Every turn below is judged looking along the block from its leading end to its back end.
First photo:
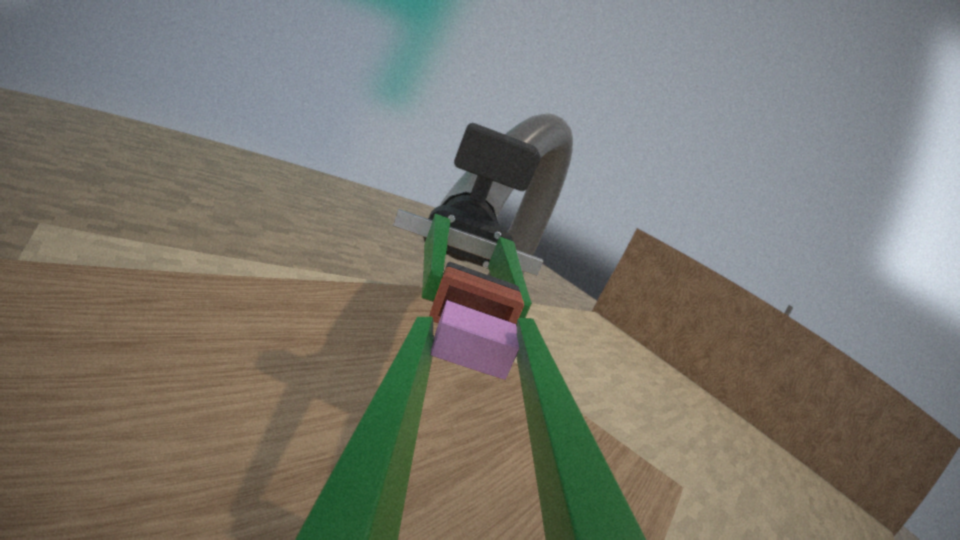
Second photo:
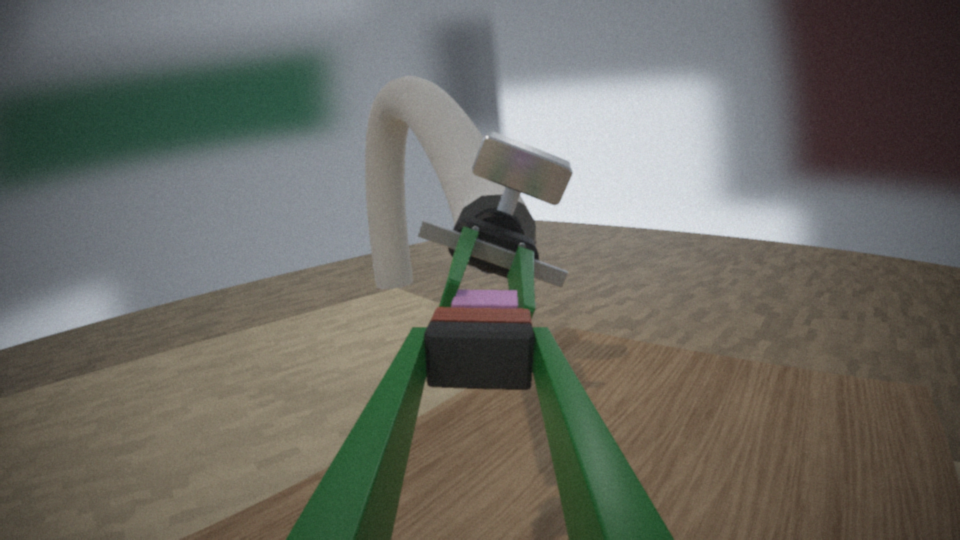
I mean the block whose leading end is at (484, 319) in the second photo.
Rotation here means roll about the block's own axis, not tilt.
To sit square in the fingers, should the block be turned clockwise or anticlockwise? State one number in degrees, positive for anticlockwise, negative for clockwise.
-19.3
